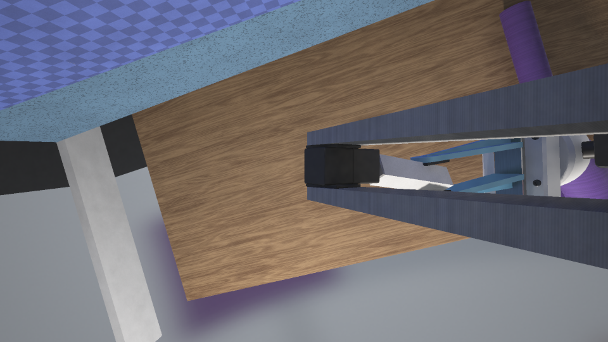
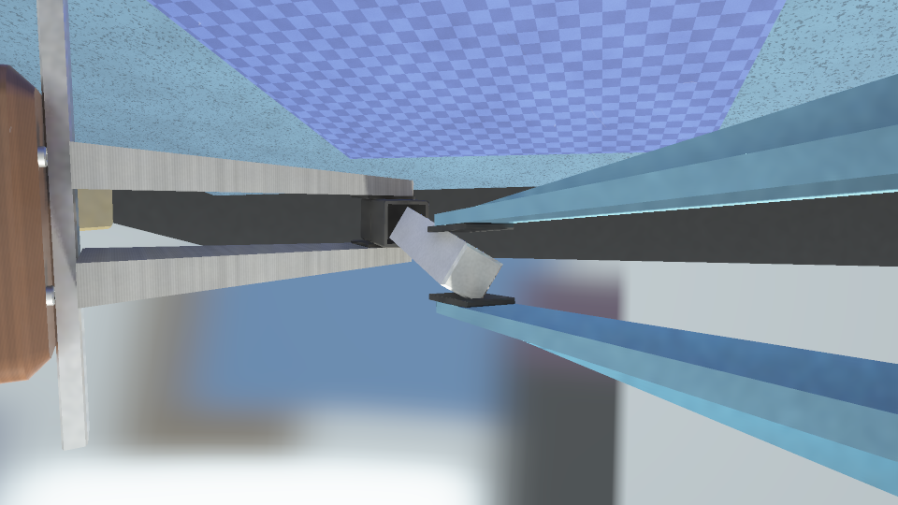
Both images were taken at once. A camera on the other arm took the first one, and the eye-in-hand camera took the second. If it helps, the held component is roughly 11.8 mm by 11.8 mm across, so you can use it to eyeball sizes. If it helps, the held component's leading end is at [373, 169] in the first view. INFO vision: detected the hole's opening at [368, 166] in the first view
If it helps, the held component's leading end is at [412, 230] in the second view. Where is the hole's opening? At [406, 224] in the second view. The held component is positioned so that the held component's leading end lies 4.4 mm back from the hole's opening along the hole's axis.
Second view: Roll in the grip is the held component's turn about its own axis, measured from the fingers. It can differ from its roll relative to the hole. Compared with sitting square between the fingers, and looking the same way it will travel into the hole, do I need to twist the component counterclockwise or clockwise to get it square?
counterclockwise
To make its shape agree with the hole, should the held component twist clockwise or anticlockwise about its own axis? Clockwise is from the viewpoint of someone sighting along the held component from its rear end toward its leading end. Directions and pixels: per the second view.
Anticlockwise
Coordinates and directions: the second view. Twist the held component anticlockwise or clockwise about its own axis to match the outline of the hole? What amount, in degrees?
Anticlockwise, 28.4°
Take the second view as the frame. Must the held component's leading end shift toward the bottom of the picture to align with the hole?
No
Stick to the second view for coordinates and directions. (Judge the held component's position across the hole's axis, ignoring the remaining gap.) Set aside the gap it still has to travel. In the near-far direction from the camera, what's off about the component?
It's too far from the camera.
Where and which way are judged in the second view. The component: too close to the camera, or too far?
Too far
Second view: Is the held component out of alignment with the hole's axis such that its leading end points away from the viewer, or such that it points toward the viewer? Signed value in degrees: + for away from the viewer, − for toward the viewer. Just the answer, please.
1.4
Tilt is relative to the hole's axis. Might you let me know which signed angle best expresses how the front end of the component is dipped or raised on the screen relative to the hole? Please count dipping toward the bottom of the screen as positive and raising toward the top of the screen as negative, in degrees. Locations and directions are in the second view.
-7.7°
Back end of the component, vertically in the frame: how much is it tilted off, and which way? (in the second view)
7.7°, down
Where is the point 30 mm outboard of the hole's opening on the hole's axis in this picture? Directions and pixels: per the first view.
[408, 166]
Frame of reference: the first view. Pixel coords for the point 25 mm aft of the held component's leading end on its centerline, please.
[408, 175]
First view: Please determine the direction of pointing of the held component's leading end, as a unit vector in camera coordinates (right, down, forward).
[-0.86, -0.12, -0.49]
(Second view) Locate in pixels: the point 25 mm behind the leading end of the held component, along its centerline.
[435, 247]
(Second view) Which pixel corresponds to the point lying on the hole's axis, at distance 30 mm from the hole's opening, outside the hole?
[439, 230]
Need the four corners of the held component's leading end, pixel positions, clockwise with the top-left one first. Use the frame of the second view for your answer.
[407, 208], [433, 224], [417, 250], [391, 236]
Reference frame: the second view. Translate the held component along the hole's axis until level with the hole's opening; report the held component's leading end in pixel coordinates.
[408, 229]
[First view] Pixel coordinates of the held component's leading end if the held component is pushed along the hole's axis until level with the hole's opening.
[367, 169]
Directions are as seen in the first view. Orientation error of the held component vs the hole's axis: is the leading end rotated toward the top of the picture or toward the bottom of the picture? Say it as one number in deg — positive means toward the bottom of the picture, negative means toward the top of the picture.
-7.3
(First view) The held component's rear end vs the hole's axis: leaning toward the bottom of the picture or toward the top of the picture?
Down
